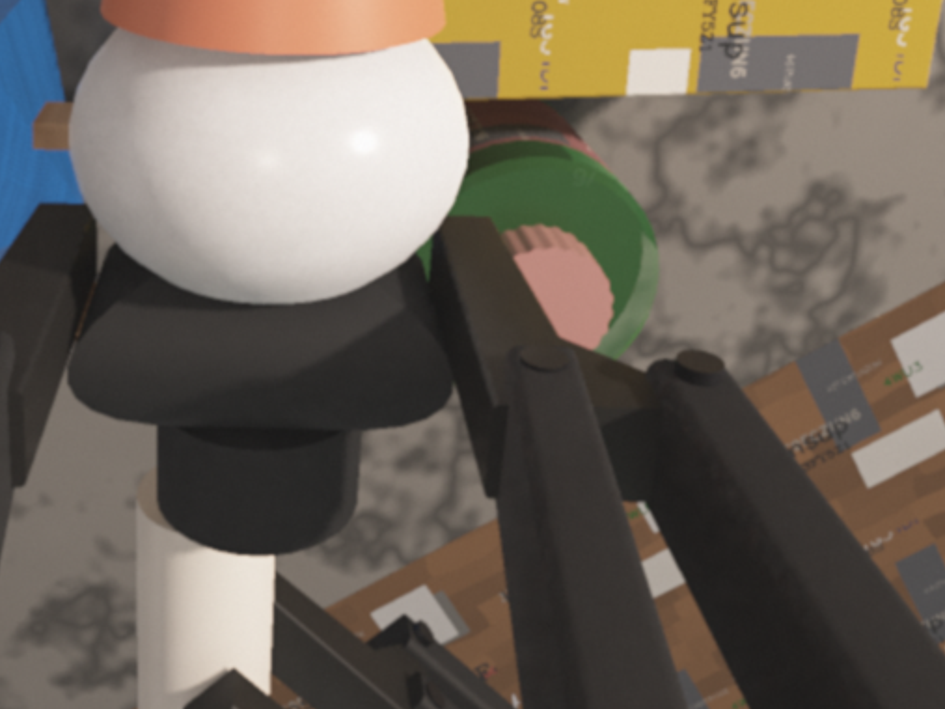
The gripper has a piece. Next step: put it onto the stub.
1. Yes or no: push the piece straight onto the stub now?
No. Move the piece 0.0068 m left and 0.0102 m away from the camera. Then guide it straight on.
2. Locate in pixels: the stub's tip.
(207, 492)
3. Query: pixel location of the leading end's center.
(257, 492)
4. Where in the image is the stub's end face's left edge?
(137, 491)
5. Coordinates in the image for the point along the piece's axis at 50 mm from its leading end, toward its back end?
(269, 131)
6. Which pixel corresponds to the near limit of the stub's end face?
(204, 536)
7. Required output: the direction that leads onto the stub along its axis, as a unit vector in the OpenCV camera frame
[-0.04, 0.94, 0.33]
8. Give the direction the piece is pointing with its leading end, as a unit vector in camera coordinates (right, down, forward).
[-0.04, 0.94, 0.33]
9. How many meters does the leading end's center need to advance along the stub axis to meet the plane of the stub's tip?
0.0071 m
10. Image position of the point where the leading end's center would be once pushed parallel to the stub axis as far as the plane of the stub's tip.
(255, 538)
